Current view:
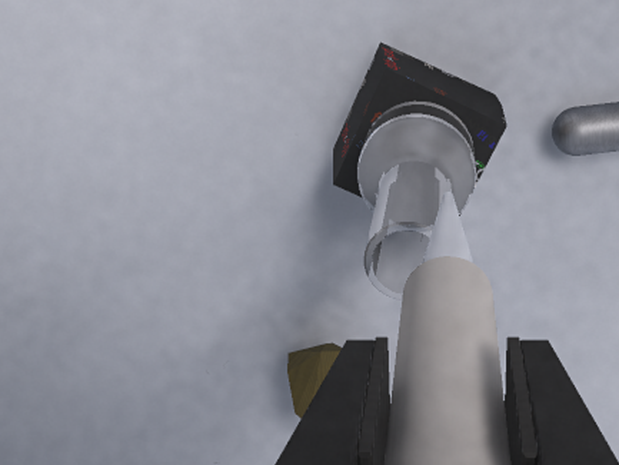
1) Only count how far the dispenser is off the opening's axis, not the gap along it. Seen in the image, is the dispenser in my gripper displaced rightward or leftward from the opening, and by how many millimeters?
Rightward, 7 mm

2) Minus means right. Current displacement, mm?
-7 mm

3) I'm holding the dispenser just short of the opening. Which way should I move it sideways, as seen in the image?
Left.

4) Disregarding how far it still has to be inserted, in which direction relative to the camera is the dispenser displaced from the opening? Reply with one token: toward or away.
toward

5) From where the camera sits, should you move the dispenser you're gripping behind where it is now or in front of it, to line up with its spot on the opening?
Behind

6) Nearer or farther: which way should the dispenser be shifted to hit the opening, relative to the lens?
Farther
